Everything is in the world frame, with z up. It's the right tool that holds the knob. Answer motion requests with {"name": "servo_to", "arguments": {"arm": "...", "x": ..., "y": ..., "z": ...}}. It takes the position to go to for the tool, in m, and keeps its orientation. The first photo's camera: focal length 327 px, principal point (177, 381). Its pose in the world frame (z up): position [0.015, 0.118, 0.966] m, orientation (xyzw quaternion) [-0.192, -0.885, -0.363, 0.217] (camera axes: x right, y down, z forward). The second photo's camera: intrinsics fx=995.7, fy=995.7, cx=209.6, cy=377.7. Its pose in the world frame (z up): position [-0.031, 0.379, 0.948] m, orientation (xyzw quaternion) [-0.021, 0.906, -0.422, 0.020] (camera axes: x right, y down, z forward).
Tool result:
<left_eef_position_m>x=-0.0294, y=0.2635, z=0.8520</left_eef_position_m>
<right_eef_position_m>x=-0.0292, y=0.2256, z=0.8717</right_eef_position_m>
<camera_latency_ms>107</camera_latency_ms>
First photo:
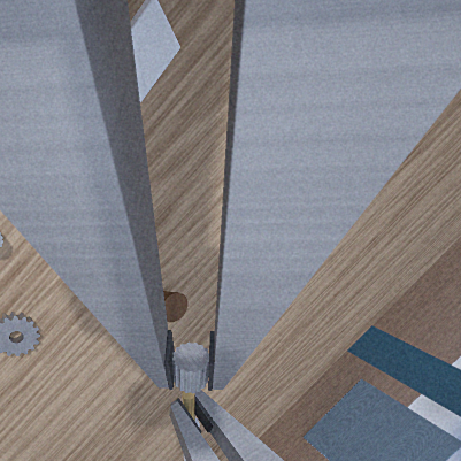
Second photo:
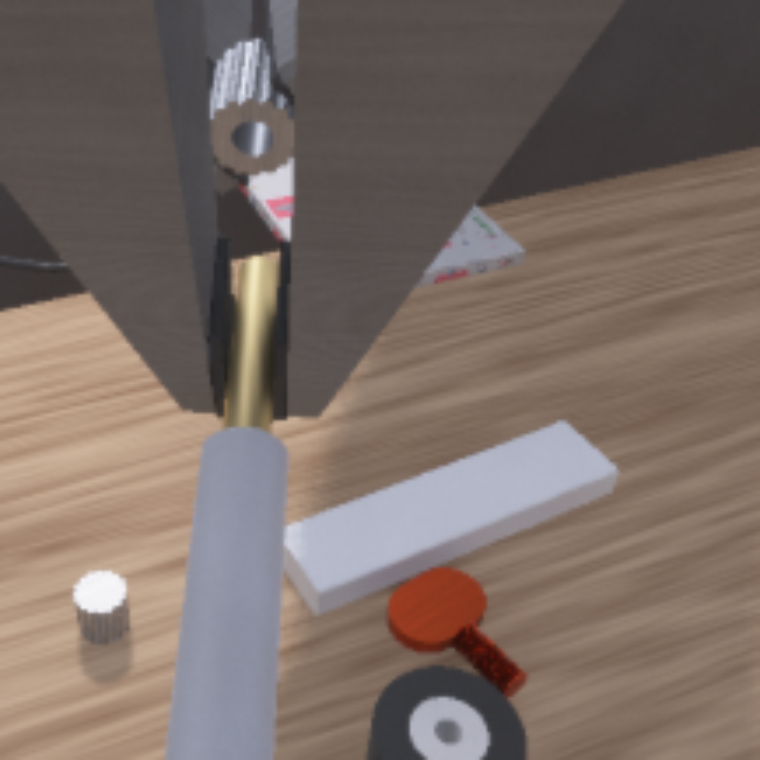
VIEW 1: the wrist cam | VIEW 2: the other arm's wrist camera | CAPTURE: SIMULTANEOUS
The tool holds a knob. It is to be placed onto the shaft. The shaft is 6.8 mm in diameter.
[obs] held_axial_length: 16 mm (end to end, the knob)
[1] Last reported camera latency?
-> 107 ms
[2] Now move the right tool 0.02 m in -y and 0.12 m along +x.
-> {"name": "servo_to", "arguments": {"arm": "right", "x": 0.0908, "y": 0.2056, "z": 0.8717}}
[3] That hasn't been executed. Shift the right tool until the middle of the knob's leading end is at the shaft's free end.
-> {"name": "servo_to", "arguments": {"arm": "right", "x": -0.0310, "y": 0.2486, "z": 0.8605}}
